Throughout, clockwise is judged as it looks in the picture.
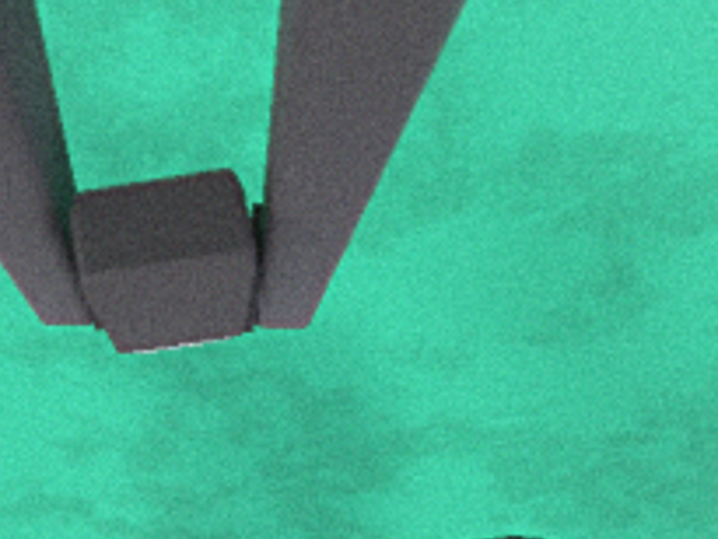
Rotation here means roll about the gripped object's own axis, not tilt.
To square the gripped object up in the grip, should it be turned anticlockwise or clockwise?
Clockwise

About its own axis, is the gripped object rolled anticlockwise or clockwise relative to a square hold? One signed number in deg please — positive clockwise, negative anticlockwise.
-10
